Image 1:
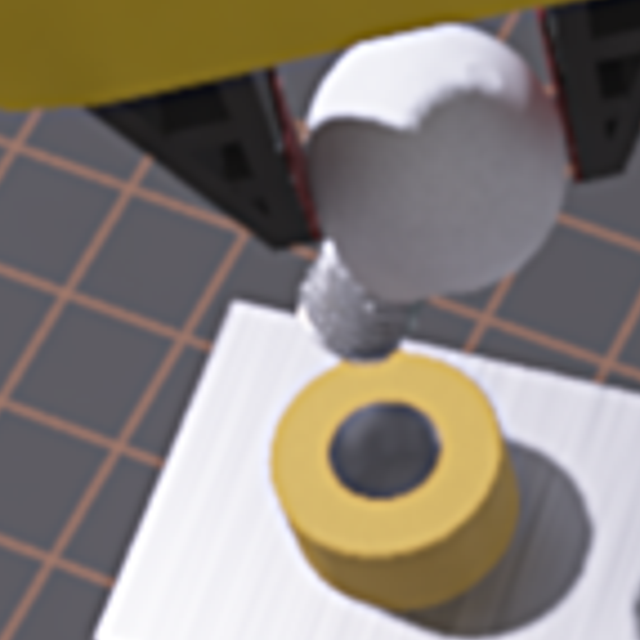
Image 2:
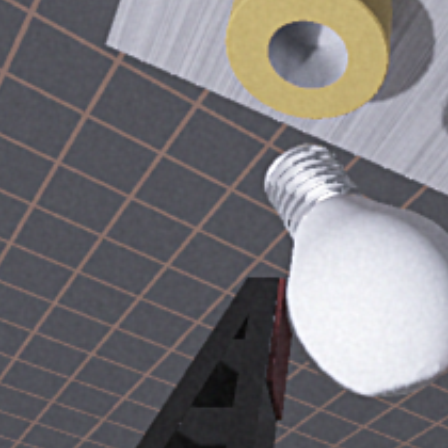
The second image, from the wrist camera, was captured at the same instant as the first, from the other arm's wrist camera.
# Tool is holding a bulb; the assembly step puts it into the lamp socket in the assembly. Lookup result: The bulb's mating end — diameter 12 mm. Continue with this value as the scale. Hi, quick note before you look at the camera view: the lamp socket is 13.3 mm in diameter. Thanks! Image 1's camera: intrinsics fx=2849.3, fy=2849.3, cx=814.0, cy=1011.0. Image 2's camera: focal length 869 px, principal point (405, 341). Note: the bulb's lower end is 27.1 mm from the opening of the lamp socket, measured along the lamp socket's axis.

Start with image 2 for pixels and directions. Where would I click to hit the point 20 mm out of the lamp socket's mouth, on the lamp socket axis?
(295, 136)

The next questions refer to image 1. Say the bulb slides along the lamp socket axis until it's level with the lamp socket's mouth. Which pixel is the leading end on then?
(397, 455)

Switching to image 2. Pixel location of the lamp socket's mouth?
(307, 55)

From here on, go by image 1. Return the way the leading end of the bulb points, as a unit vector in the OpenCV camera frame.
[-0.45, 0.39, 0.81]

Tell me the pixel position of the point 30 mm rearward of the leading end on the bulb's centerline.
(448, 141)

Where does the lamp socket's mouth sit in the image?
(384, 450)

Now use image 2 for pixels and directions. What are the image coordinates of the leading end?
(299, 173)

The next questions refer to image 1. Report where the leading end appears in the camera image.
(350, 321)

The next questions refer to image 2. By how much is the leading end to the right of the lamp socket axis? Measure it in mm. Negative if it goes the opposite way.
1.5

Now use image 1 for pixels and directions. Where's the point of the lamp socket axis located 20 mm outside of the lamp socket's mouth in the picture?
(350, 353)

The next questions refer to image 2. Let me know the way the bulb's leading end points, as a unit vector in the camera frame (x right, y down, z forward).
[-0.47, -0.73, 0.50]

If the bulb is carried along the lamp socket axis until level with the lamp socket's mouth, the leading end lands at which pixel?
(315, 61)

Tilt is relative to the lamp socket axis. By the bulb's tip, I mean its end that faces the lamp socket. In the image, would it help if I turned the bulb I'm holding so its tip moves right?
Yes

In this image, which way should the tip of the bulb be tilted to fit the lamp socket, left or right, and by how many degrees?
Right, 29 degrees

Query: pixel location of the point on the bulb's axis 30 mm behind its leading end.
(392, 318)
